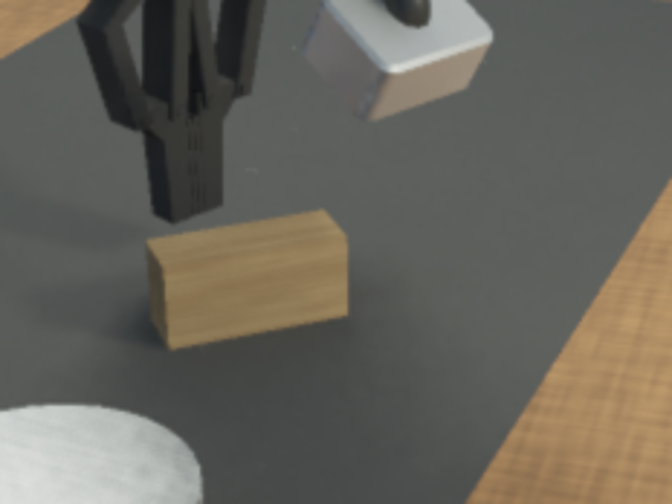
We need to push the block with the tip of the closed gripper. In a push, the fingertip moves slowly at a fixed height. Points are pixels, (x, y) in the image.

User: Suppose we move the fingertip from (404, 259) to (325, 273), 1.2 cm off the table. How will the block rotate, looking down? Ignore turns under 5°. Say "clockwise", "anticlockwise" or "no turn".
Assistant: no turn
